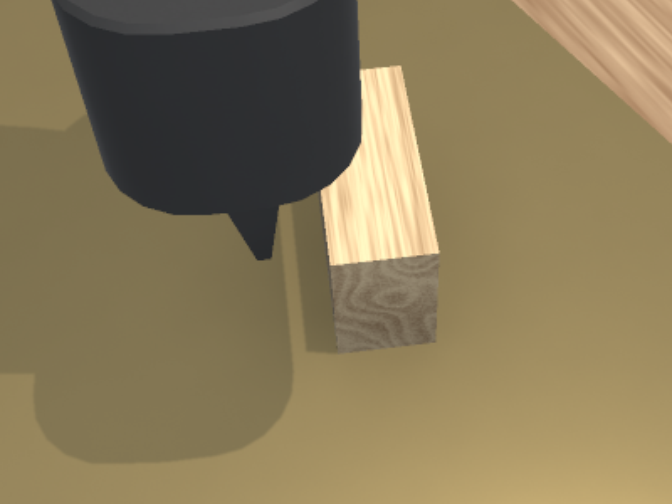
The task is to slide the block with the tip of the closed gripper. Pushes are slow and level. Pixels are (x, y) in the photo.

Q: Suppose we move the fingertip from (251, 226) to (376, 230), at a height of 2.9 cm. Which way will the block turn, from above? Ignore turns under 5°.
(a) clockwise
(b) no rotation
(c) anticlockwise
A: c

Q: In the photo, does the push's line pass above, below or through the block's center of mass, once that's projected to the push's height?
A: Below it

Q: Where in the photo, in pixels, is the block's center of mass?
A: (369, 207)
